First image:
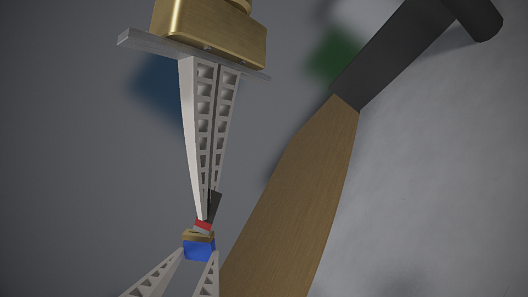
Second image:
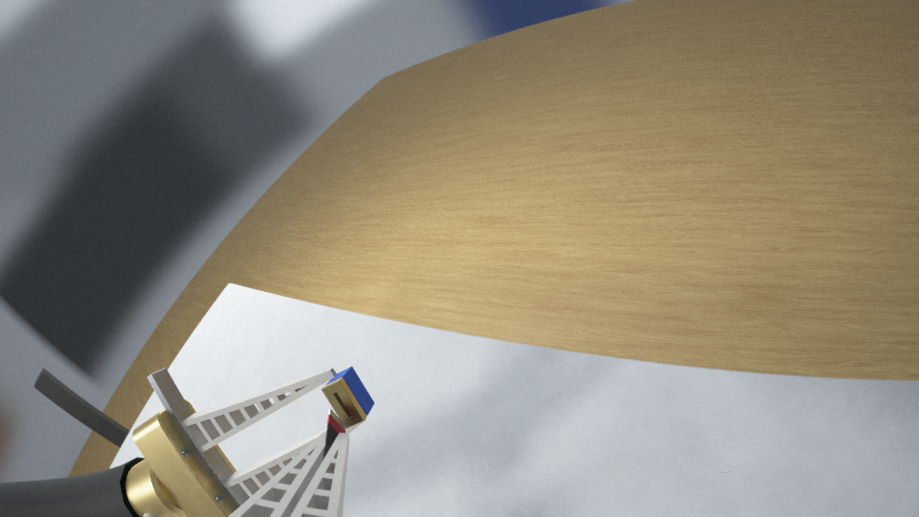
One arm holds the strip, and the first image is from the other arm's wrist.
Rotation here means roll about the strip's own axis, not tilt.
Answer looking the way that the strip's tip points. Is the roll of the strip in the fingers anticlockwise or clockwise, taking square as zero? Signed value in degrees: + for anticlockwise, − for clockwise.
+28
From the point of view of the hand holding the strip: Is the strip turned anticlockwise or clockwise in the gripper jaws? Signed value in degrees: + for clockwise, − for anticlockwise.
-28
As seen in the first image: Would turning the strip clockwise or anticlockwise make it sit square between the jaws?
clockwise
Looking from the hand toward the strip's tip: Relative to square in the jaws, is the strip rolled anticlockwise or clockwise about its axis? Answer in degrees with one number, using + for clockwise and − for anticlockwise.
-28
